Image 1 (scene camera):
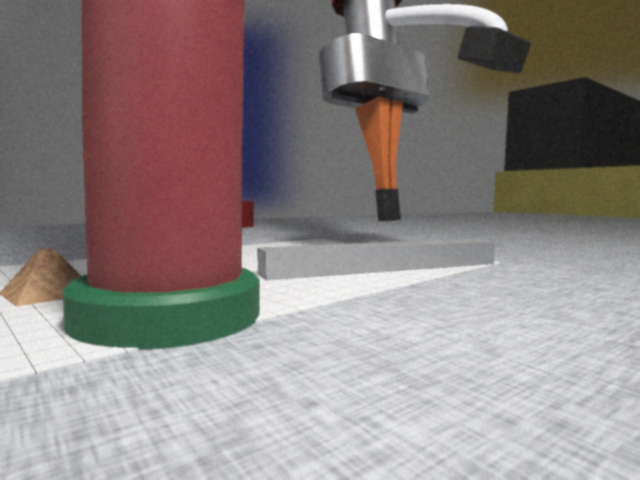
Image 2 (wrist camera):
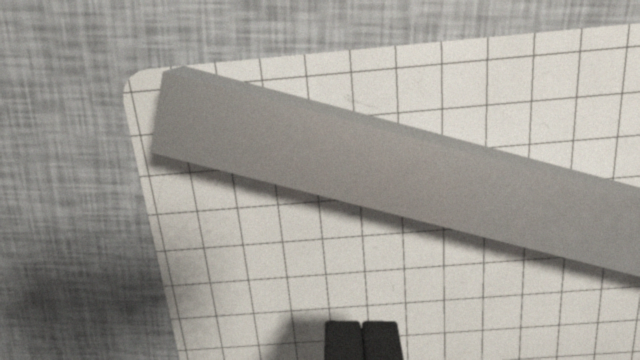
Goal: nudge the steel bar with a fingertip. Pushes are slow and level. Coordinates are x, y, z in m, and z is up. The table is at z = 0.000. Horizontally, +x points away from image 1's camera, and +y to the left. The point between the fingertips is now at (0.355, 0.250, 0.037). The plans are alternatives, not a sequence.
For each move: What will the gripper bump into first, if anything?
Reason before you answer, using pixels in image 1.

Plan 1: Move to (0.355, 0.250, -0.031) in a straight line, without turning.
Path of the gripper's tip: (389, 220) to (387, 290)
Height above the table: 0.037 m to -0.031 m
After 0.037 m, a finger hits the table at (378, 259).
Answer: The table

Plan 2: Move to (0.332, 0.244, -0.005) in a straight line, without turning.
Path of the gripper's tip: (389, 220) to (399, 268)
Height above the table: 0.037 m to -0.005 m
After 0.042 m, a finger hits the table at (387, 262).
Answer: The table
